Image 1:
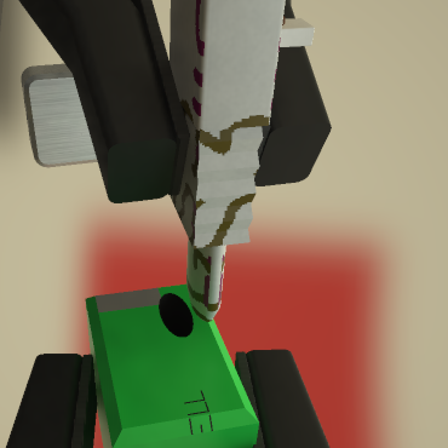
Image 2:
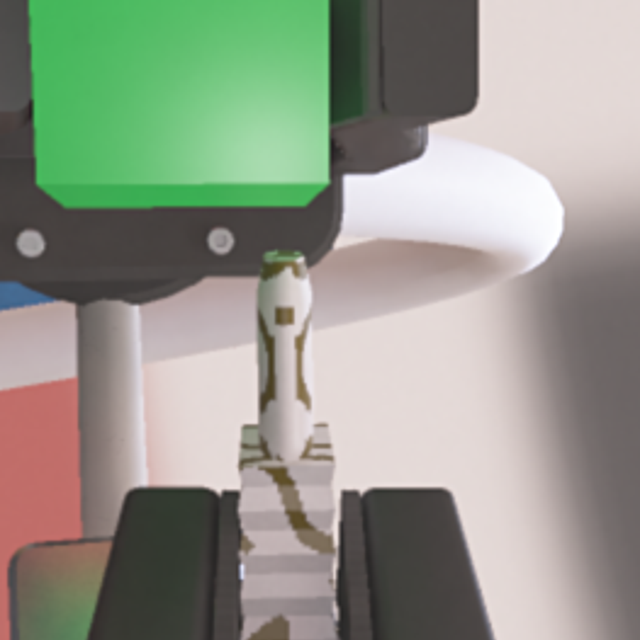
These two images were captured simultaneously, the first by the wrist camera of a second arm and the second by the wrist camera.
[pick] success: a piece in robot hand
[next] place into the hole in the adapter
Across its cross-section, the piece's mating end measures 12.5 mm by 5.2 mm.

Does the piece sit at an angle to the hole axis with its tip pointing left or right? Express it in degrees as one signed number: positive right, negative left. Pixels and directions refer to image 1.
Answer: -1

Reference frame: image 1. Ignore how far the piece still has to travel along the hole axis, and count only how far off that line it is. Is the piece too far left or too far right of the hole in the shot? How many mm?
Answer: Right, 5 mm

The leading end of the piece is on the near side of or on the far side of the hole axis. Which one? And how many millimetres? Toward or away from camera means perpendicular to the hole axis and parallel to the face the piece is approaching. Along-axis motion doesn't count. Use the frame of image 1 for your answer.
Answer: Near side, 3 mm

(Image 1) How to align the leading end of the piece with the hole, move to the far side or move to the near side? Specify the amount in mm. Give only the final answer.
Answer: Far side, 3 mm

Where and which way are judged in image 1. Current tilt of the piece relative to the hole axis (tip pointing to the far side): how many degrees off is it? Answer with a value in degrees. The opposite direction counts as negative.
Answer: 2

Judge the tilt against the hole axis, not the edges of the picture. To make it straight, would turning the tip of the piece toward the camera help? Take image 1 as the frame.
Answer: Yes

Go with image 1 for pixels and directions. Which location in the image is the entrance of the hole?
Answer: (175, 314)

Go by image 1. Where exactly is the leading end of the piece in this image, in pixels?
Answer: (202, 305)

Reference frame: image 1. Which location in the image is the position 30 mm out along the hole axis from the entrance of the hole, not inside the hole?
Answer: (178, 168)

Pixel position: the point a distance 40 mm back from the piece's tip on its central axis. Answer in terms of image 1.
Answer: (217, 82)

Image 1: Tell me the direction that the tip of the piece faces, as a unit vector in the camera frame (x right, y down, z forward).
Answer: [-0.02, 0.79, 0.62]

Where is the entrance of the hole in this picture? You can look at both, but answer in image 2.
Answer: (242, 202)

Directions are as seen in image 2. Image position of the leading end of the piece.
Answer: (283, 255)

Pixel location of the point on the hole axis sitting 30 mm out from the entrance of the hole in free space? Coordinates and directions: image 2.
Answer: (247, 526)

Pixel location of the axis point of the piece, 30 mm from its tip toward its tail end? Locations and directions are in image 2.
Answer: (287, 559)

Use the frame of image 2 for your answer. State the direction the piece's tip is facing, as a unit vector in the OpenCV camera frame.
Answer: [-0.01, -0.98, -0.19]

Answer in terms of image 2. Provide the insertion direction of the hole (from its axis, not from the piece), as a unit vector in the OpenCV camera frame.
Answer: [-0.01, -0.99, -0.15]

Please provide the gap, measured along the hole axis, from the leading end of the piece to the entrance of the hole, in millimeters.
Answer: 5 mm

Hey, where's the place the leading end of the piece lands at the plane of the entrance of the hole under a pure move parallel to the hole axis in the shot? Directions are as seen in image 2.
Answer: (282, 200)

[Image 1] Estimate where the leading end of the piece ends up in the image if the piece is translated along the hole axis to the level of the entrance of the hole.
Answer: (200, 327)

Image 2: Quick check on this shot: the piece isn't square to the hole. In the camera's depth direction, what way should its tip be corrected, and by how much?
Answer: Away from the camera, 2°

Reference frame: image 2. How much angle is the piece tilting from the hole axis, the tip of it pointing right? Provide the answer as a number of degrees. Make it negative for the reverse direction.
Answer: 0
